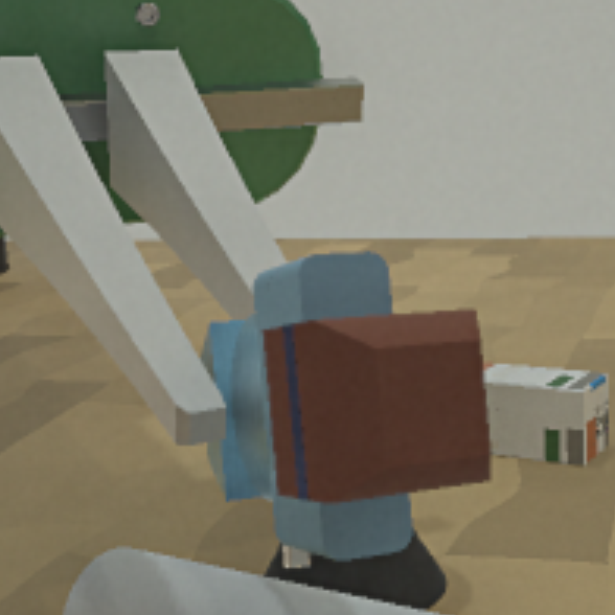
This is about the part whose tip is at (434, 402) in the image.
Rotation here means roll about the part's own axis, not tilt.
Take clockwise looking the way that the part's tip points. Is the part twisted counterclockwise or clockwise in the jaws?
counterclockwise
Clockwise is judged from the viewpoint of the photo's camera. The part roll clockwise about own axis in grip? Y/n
yes
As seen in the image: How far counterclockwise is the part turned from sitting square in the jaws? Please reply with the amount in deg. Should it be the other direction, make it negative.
-4
